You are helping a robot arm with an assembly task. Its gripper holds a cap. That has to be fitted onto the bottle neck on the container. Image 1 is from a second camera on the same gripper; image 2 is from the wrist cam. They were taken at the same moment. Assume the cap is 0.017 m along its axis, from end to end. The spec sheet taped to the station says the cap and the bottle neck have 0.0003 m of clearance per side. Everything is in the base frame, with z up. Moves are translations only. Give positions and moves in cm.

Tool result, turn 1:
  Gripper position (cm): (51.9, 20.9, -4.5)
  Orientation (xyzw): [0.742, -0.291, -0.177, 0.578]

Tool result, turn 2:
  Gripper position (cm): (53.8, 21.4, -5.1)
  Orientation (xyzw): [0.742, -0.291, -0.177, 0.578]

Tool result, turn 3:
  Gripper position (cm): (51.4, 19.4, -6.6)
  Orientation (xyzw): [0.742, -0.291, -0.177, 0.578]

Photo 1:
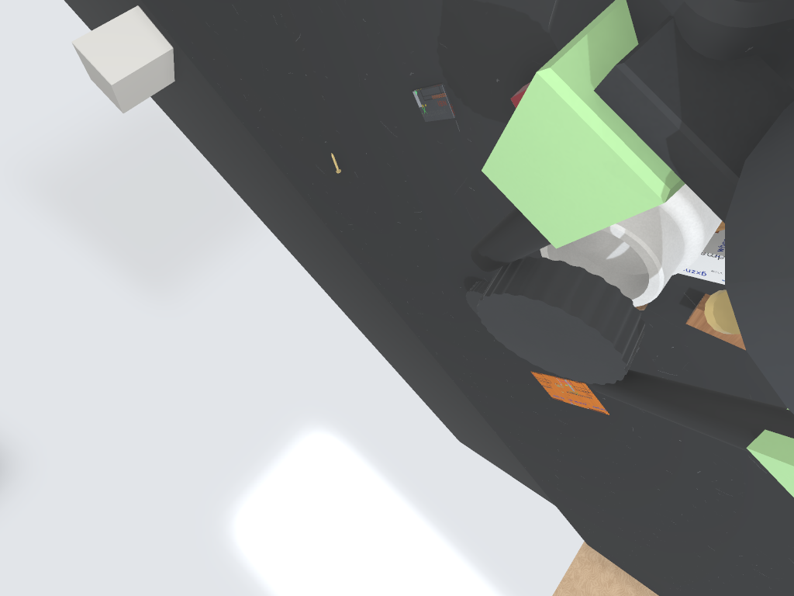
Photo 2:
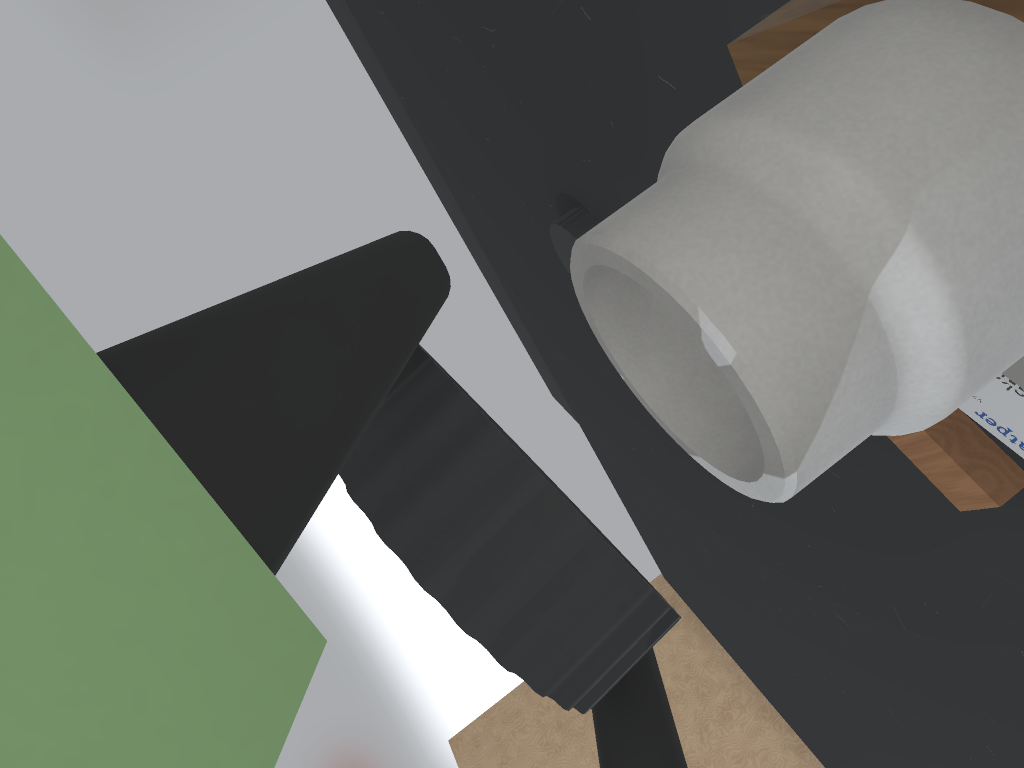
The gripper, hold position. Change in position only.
(0.0, 0.0, 0.0)

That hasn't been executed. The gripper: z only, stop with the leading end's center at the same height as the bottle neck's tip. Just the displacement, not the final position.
(0.0, 0.0, -2.4)

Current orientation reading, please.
[0.742, -0.291, -0.177, 0.578]
